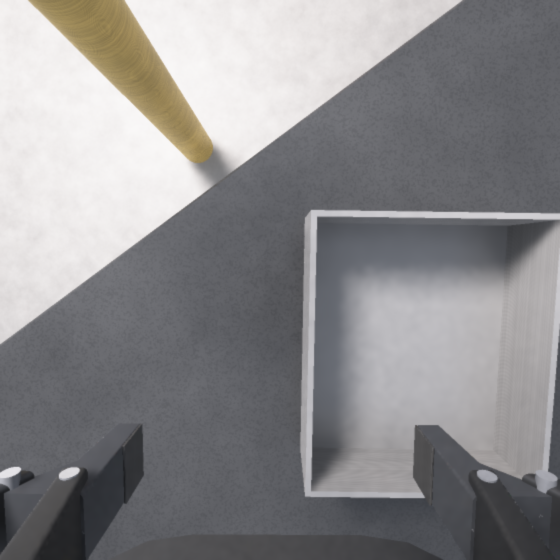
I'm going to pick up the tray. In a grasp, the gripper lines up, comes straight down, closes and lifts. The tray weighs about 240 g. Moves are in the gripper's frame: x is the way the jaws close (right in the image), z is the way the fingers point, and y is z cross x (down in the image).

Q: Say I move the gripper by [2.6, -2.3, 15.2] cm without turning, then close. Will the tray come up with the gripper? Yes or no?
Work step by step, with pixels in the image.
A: Open fingertips: [252, 310] and [374, 311]
Their height above the table: 2.7 cm
Way in: clear.
The fingers overlap it by 3.2 cm from their tips.
Width at the pads: 0.4 cm
Once gripped, the pads press on it head-on.
Weight: about 240 g
Center of mass: [411, 344], 8.8 cm horizontally from the middle of where it's gripped
The pads can hold that.
Answer: Yes

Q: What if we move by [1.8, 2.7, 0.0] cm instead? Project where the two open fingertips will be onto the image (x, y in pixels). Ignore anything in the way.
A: [197, 522] and [462, 524]
